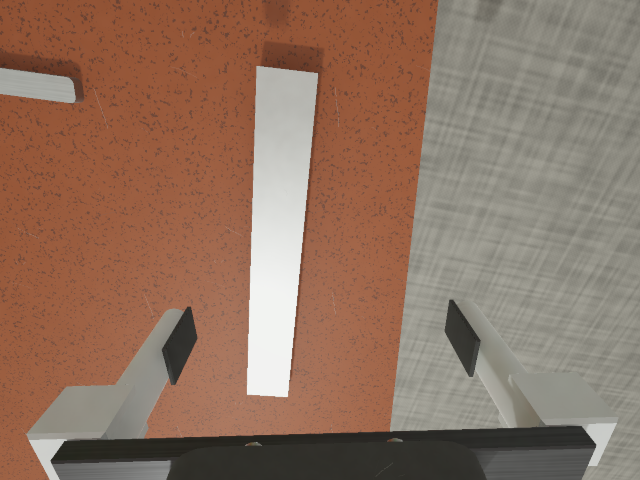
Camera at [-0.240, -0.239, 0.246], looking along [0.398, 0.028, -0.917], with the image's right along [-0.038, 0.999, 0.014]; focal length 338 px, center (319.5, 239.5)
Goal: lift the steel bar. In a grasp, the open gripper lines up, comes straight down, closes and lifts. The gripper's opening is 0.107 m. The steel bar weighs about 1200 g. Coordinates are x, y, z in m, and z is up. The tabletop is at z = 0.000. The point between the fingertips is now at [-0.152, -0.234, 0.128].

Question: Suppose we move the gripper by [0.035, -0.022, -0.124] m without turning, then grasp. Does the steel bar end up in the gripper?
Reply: Yes.

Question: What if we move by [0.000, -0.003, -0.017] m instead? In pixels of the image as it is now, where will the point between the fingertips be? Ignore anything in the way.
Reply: [313, 296]

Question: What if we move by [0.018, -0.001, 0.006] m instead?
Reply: [316, 362]
